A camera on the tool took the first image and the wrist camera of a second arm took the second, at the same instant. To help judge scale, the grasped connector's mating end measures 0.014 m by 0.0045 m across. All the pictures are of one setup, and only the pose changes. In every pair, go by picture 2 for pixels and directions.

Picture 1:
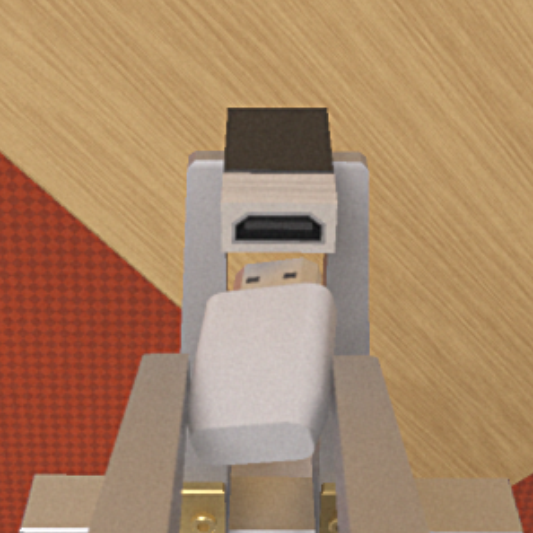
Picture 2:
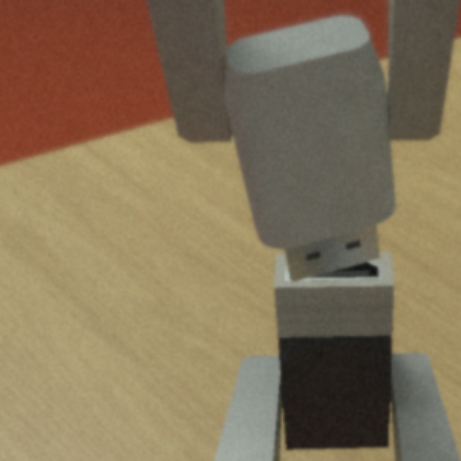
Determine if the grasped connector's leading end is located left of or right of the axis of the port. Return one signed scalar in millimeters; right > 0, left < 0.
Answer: 0
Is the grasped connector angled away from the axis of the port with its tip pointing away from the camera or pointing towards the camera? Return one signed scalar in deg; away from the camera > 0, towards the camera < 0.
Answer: 9
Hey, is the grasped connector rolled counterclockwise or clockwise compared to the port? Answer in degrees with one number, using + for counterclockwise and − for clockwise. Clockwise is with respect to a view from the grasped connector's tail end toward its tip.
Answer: 14
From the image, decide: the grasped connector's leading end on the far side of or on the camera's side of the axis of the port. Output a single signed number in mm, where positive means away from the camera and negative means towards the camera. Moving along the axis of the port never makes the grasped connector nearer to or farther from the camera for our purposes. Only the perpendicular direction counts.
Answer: -5
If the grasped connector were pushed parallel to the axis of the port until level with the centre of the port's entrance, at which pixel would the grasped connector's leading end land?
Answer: (333, 287)

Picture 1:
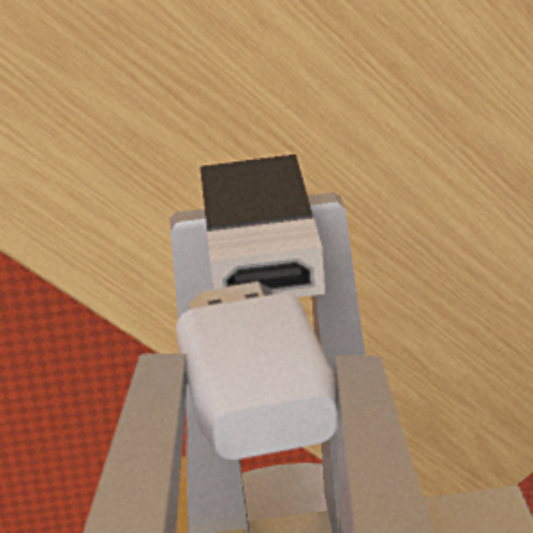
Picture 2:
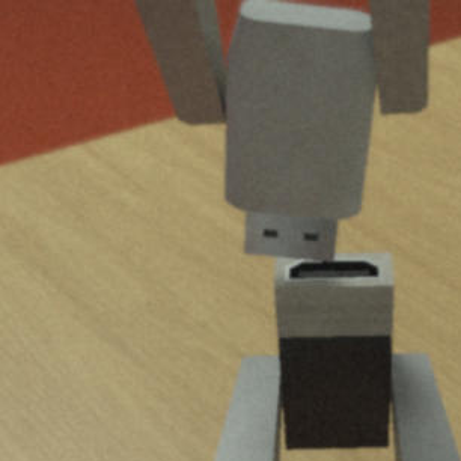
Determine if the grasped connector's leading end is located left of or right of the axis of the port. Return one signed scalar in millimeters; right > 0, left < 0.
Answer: -7
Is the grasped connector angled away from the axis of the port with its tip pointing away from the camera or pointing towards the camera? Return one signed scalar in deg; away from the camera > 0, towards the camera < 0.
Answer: -1
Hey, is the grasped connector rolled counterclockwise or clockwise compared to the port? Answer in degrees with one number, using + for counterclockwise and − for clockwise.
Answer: -1
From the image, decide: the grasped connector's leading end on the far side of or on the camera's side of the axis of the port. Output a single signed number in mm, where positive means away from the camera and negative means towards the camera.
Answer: 0
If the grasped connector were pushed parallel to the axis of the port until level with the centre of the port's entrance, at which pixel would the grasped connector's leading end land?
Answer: (290, 272)
